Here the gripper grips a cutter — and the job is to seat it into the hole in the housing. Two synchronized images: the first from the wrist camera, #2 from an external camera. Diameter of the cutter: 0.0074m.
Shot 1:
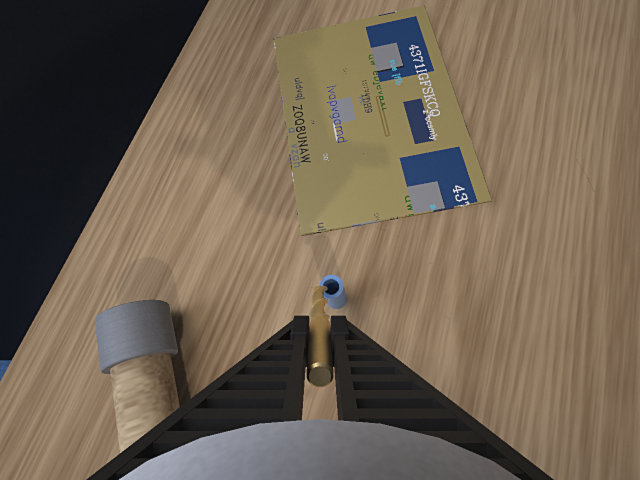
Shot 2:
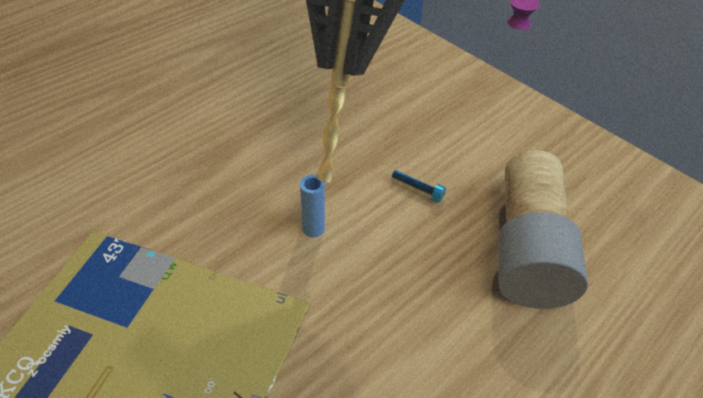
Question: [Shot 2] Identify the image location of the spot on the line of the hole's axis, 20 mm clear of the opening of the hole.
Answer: (311, 152)

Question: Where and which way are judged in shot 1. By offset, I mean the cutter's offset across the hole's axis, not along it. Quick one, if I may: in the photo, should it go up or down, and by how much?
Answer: Up, 1.8 mm

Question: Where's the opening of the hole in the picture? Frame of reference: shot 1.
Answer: (331, 286)

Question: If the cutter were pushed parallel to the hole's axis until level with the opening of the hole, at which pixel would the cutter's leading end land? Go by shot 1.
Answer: (320, 290)

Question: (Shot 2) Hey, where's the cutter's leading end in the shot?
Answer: (324, 180)

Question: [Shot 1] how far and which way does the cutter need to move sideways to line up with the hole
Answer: 5.2 mm right

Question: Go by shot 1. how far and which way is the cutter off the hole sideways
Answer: 5.2 mm left

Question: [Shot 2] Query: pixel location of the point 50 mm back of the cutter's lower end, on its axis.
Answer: (341, 71)

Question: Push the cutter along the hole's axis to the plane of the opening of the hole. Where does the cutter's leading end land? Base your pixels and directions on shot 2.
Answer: (324, 185)

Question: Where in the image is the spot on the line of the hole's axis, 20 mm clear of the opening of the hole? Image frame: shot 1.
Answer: (327, 276)

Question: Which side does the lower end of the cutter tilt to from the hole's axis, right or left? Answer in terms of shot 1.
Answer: left

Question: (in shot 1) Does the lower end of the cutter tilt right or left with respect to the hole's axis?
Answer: left

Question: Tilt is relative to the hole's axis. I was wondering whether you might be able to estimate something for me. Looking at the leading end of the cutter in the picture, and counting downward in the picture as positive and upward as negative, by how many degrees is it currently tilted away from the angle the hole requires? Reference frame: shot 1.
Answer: -29°

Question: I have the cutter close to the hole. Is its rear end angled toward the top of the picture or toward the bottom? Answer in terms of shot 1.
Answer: Bottom

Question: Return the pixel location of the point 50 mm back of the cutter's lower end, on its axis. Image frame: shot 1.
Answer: (320, 331)

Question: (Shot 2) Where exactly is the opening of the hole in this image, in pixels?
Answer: (312, 183)

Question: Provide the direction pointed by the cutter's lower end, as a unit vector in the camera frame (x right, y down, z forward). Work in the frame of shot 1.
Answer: [0.00, -0.17, 0.99]

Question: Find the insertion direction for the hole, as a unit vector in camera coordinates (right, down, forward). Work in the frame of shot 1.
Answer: [0.12, 0.33, 0.94]

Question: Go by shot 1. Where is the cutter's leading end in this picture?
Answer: (320, 288)

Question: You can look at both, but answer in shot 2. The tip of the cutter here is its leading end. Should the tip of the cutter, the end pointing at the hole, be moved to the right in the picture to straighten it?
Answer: Yes
